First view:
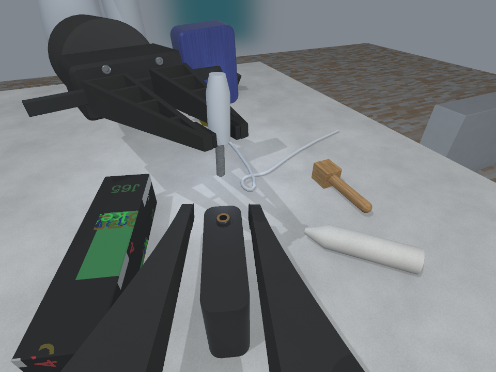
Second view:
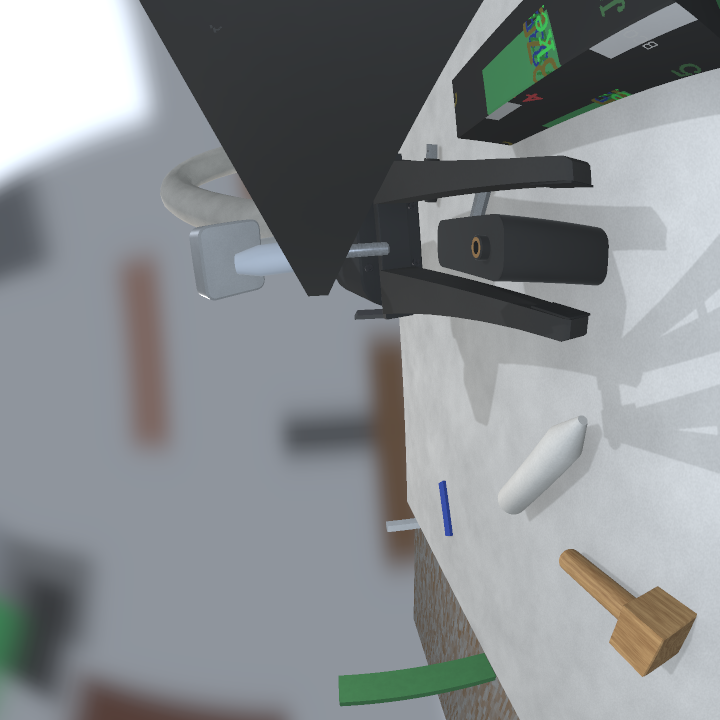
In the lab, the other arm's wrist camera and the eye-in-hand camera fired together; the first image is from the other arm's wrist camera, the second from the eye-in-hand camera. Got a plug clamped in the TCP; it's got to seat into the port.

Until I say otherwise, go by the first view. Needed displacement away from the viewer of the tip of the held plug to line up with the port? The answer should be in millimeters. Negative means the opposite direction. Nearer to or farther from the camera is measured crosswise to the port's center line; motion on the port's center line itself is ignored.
1
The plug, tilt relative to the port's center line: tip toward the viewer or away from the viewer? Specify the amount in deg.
Toward, 2°
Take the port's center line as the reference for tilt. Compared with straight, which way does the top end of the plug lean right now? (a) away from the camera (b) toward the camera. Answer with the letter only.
a
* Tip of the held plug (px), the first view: (220, 175)
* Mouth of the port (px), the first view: (223, 217)
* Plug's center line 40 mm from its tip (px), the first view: (217, 89)
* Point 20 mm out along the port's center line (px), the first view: (220, 188)
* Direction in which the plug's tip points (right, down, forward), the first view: [-0.03, 0.82, 0.57]
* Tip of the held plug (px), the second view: (388, 248)
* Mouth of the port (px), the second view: (475, 247)
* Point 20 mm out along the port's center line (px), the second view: (415, 246)
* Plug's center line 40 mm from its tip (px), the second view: (255, 261)
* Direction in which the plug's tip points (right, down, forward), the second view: [0.99, -0.11, 0.07]
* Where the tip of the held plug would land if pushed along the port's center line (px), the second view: (475, 248)
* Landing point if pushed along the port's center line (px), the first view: (224, 218)
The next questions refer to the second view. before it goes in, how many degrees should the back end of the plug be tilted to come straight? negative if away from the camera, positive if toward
-2°
